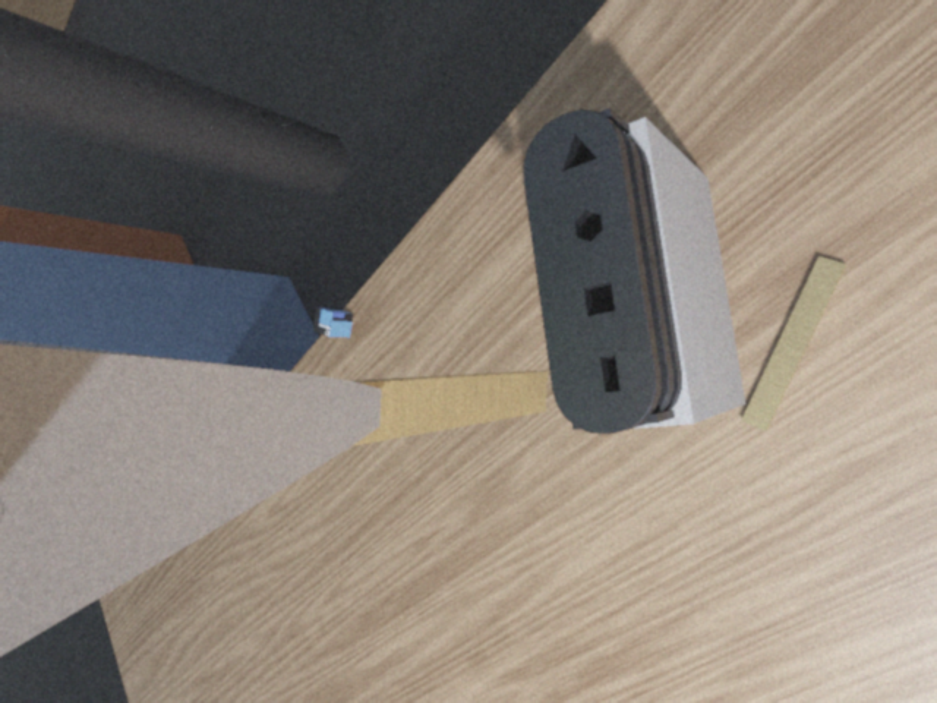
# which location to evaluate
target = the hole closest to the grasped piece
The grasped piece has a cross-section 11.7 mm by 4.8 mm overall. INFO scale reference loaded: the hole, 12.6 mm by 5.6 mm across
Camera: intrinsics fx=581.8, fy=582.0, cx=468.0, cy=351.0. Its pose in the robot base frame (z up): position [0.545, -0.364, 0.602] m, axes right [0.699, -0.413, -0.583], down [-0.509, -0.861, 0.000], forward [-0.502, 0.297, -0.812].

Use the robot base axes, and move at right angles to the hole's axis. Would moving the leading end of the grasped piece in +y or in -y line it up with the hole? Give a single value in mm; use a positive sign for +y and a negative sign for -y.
0.8
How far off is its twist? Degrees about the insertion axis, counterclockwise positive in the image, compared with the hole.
-12
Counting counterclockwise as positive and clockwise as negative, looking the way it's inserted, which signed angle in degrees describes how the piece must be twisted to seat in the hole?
12°
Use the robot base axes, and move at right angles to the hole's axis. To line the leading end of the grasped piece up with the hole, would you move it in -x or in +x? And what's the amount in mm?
+x, 6.1 mm
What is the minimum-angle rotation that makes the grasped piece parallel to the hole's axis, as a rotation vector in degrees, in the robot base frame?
[0, 0, 0]
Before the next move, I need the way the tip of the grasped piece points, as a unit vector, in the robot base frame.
[0.00, 0.00, -1.00]
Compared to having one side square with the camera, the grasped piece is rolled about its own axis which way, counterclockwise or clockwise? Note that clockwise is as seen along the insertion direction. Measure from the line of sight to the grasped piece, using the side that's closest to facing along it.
clockwise
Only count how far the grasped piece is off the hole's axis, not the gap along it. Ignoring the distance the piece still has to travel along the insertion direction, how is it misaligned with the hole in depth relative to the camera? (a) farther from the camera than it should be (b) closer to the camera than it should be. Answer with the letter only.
a
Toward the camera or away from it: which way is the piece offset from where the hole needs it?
Away
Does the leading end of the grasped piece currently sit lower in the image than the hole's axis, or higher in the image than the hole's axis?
lower
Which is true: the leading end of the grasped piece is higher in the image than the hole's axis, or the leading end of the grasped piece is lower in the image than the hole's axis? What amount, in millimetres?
lower, 3.1 mm
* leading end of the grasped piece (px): (539, 391)
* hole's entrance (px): (610, 374)
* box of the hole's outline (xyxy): [600, 355, 620, 392]
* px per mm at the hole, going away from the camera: 2.7
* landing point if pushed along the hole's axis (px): (597, 384)
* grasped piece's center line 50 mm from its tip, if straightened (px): (431, 403)
